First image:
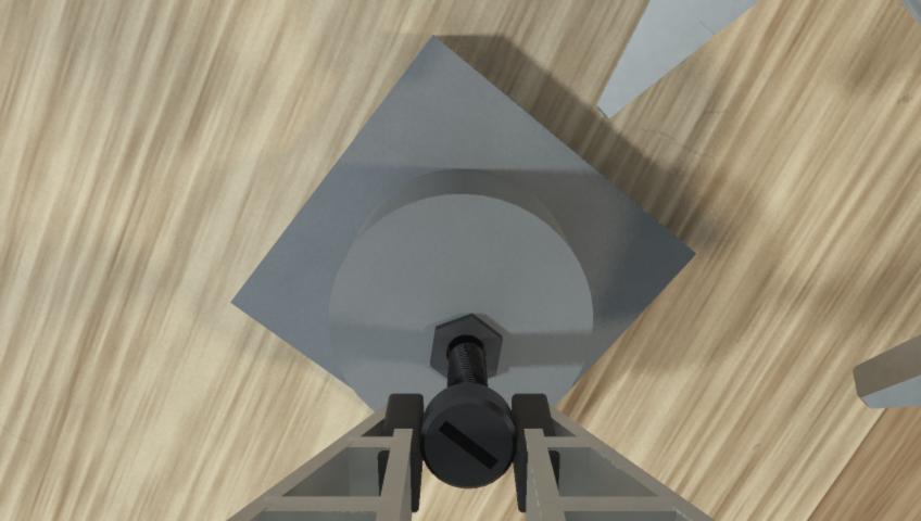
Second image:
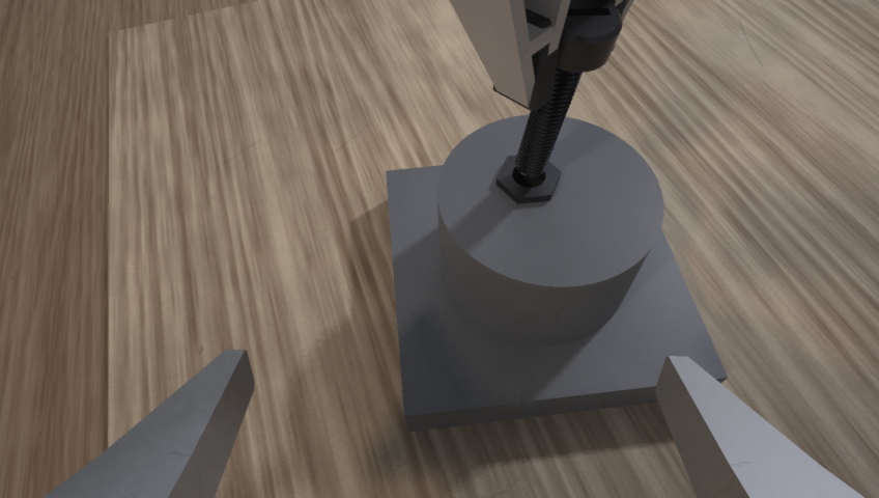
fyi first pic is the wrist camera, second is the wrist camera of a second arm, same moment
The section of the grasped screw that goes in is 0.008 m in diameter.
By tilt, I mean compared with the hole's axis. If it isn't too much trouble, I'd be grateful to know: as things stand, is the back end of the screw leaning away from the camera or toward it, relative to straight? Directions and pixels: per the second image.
Toward

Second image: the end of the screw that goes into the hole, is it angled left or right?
left

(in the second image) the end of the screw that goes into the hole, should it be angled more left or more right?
right
